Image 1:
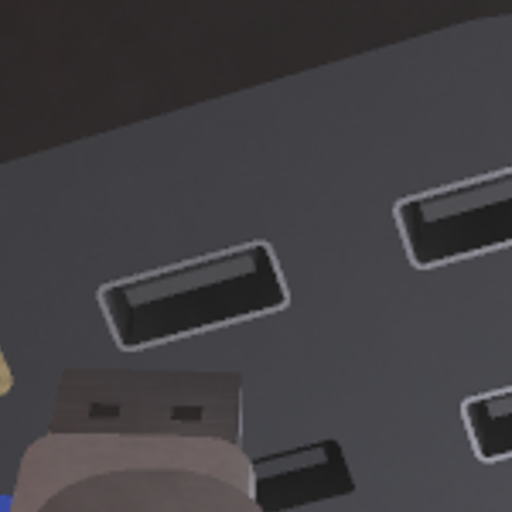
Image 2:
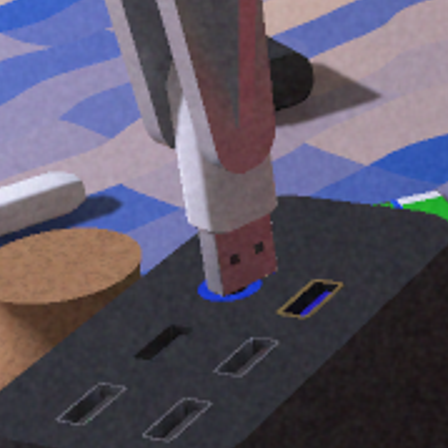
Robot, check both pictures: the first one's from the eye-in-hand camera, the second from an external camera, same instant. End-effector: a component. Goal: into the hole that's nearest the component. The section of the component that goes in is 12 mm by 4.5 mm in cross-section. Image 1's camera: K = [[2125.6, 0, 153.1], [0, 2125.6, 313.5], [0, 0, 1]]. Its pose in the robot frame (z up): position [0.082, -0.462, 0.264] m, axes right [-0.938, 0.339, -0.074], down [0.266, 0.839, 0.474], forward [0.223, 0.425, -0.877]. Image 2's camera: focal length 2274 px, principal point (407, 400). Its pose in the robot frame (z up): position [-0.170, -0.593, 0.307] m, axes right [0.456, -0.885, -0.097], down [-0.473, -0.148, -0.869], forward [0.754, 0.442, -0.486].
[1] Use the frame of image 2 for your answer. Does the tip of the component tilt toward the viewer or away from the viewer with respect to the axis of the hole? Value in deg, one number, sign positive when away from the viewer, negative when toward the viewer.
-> 0
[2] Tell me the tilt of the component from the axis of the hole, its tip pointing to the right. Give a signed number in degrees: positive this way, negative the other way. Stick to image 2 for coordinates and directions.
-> 0
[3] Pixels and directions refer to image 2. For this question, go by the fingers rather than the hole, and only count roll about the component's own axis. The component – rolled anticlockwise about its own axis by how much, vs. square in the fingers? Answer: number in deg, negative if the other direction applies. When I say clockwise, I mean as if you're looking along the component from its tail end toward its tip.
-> 0
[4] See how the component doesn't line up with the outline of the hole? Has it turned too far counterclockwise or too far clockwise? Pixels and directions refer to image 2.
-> clockwise
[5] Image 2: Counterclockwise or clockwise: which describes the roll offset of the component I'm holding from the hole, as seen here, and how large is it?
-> Clockwise, 19°.
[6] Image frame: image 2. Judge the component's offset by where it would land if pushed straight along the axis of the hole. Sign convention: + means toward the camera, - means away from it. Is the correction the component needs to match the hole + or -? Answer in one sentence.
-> The correction is +.
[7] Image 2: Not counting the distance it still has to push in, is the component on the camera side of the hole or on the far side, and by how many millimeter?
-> On the far side, 2 mm.
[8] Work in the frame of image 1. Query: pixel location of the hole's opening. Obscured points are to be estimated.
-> (193, 296)
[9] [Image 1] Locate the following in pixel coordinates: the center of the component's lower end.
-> (152, 397)
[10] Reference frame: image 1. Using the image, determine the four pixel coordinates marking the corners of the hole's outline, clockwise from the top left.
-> (100, 290), (264, 243), (286, 302), (124, 348)
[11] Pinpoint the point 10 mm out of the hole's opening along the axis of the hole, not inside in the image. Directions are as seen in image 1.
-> (185, 365)
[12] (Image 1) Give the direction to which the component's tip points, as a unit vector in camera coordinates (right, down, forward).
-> [0.07, -0.47, 0.88]
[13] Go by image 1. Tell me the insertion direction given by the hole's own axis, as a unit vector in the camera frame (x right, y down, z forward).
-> [0.07, -0.47, 0.88]
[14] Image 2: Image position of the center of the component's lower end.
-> (242, 280)
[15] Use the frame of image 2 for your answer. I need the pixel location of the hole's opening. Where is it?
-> (246, 356)
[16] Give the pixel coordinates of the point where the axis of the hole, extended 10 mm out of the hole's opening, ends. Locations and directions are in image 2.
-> (239, 304)
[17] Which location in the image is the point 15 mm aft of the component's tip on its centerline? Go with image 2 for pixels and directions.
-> (230, 199)
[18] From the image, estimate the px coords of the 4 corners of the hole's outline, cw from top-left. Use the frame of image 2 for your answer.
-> (215, 371), (252, 337), (277, 341), (240, 375)
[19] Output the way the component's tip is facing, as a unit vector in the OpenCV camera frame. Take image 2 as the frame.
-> [0.10, 0.87, 0.49]
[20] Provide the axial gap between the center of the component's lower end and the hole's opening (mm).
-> 13 mm
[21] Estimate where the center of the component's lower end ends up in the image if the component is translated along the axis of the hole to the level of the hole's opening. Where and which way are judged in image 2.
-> (253, 351)
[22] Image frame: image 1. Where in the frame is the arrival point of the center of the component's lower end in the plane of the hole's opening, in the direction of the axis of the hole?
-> (166, 303)
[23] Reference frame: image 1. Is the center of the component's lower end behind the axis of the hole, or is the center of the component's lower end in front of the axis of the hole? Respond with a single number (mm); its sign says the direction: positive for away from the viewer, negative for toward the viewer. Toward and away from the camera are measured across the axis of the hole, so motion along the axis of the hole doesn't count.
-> 1
